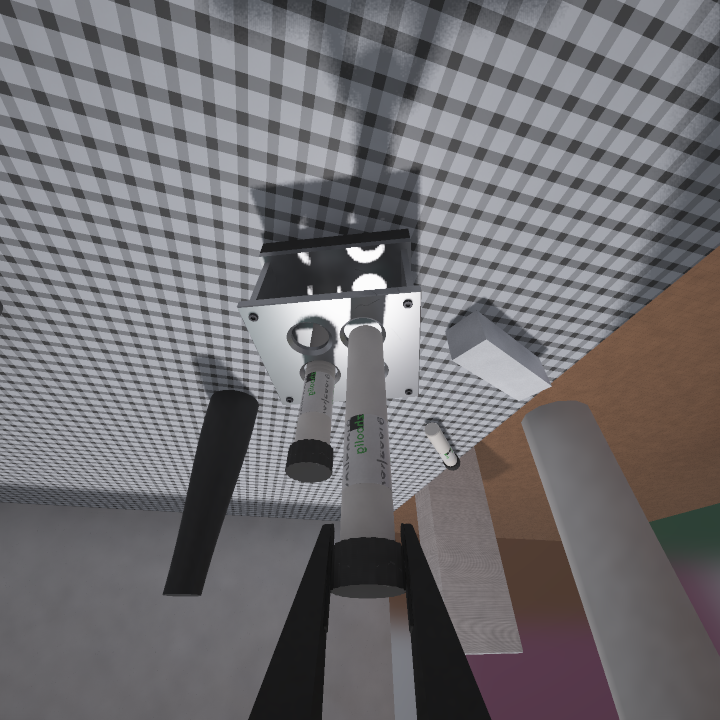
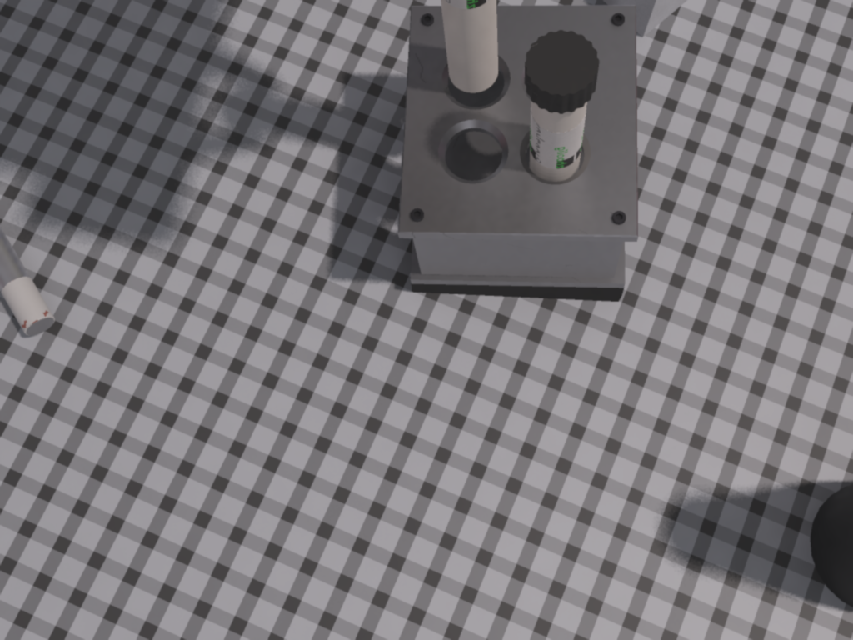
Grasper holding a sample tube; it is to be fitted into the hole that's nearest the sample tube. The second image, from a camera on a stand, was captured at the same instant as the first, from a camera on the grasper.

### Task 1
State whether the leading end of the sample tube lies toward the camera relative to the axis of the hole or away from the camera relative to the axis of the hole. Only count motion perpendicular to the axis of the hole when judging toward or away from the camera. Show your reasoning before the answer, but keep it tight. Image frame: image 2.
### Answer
Image 2: leading end at [473, 72], hole at [476, 78]
Image 1: leading end at [365, 336], hole at [362, 335]
Let g be the gap along the axis, d the offset away from image 2's camera, and s the offset to the right in image 2
s ≈ -0.6 mm
In image 2 it looks 1.9 mm out along the axis: 0.49 g + 0.87 d = 1.9
In image 1 it looks 0.5 mm out along the axis: 0.67 g - 0.15 d + 0.73 s = 0.5
Solving: g = 1.7 mm, d = 1.2 mm
=> Away
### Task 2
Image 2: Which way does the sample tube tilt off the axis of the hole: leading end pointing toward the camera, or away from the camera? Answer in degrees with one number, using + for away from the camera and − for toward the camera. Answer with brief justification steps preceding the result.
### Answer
If it were straight, the sample tube would be seen about 30° from end-on
It's seen about 30° from end-on
Its back end leans 30 - 30 = 0°
=> 0
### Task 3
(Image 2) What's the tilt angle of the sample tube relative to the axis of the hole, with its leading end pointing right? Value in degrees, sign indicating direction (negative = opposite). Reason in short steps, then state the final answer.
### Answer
Leading end at [473, 72]
30 mm back along its center line: [469, 17]
If it were straight, that would be at [469, 17]
The difference has a component of 0.0 px left
At about 3.63 px/mm, that's 0.0 / 3.63 = 0.0 mm
Its back end leans asin(0.0 / 30) = 0° that way
=> 0
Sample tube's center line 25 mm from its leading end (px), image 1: [365, 380]
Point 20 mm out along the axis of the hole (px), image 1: [362, 368]
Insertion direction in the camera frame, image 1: [0.00, -0.71, 0.70]
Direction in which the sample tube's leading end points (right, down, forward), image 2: [0.08, 0.30, 0.95]
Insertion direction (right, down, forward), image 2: [0.08, 0.30, 0.95]
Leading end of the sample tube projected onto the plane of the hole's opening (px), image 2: [473, 75]
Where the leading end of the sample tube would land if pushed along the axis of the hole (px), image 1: [365, 334]
